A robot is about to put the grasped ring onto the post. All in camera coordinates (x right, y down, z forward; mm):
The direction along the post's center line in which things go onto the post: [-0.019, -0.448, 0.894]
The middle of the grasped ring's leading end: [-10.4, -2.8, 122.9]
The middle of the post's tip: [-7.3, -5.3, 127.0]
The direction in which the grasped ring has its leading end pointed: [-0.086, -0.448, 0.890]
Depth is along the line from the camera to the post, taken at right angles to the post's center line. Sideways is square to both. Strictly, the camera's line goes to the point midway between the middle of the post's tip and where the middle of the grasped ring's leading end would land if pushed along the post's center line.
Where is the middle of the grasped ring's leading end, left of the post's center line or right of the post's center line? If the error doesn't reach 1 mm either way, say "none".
Left
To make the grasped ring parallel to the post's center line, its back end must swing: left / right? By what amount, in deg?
Left, 4 deg
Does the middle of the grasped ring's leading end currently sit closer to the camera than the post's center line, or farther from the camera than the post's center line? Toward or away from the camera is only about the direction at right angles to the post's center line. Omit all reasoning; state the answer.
Farther
